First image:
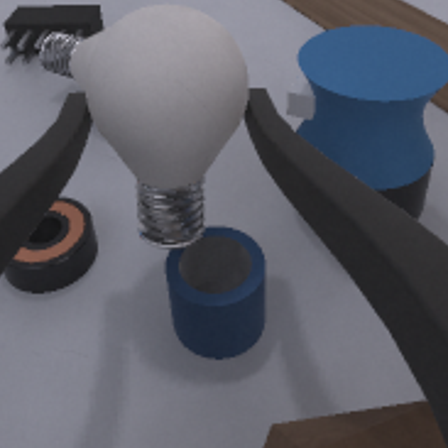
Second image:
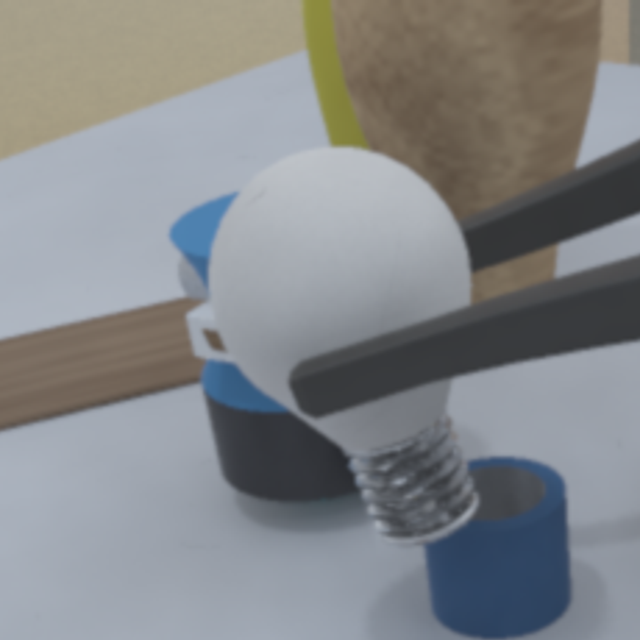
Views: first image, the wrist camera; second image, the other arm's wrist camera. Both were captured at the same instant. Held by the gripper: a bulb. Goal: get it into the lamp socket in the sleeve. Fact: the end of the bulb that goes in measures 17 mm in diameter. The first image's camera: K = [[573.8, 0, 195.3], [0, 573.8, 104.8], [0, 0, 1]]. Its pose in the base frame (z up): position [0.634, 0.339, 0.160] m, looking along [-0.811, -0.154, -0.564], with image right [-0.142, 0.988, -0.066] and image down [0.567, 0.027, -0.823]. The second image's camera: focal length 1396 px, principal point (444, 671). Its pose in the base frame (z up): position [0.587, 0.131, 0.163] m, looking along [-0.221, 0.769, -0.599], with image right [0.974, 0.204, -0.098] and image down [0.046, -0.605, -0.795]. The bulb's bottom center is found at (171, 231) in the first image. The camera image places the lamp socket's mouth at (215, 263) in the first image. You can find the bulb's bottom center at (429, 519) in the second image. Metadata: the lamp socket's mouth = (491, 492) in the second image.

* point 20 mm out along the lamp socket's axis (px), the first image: (210, 202)
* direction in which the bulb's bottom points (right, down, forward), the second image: [0.32, 0.80, 0.51]
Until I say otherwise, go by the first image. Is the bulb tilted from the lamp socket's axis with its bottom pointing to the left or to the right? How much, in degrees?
left, 4 deg
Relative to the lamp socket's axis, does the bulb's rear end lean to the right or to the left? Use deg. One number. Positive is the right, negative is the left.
+4
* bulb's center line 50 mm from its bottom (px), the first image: (166, 37)
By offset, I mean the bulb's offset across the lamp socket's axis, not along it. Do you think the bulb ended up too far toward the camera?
No
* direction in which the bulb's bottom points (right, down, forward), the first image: [0.01, 0.93, 0.36]
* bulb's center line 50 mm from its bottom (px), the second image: (310, 207)
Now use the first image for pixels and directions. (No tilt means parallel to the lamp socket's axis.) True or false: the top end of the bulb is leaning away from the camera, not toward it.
True
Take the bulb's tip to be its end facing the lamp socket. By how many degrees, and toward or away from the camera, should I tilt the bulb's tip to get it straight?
13 degrees, away from the camera.
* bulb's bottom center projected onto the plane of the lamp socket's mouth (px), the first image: (172, 236)
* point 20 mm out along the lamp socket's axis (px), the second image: (481, 378)
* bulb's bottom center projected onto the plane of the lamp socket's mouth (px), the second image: (431, 530)
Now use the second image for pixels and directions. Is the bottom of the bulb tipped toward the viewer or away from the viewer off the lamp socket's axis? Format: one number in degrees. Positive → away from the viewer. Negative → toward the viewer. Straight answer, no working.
-5
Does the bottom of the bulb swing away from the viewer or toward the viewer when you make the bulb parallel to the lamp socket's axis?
away
